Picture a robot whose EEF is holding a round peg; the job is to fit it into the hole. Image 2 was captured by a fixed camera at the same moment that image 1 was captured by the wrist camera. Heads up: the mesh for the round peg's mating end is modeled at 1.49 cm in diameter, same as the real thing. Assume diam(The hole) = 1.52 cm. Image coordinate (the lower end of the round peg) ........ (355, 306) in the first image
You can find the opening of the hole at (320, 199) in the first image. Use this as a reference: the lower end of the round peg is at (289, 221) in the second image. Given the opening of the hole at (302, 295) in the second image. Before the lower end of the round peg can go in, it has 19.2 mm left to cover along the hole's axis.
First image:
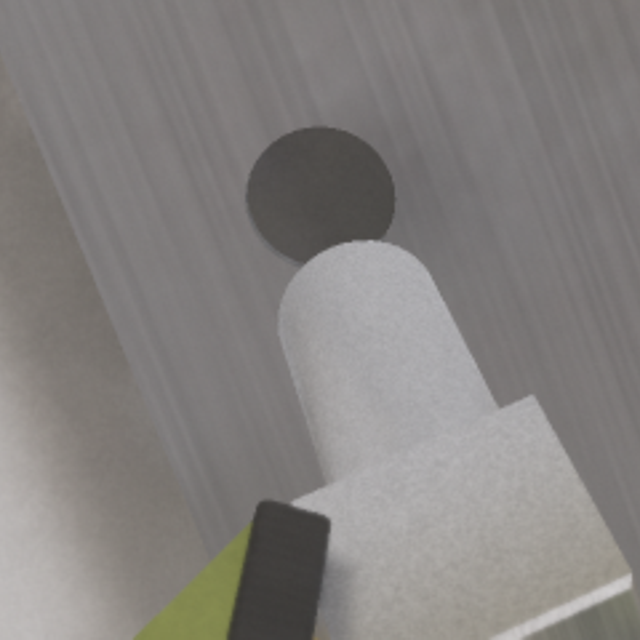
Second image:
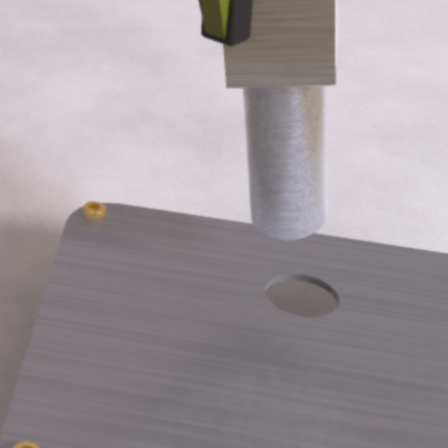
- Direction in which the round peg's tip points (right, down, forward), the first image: [-0.25, -0.29, 0.92]
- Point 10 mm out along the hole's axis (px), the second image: (311, 255)

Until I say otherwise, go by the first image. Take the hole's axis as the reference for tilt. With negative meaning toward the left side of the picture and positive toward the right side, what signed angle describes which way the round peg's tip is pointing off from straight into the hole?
-15°
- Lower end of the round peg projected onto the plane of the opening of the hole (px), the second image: (272, 298)

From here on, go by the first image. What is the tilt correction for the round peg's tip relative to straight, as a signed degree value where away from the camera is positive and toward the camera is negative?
+3°

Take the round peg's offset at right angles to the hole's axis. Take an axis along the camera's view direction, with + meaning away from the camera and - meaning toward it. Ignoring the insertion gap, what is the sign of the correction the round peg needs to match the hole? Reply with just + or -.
-

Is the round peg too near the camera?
No
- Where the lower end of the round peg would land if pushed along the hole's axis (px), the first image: (368, 242)
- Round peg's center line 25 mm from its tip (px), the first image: (411, 441)
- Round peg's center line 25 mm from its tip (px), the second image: (285, 123)

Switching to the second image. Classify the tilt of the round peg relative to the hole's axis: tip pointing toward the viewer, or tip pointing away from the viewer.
Away

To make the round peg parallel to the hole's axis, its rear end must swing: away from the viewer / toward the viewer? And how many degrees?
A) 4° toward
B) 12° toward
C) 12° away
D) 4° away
C
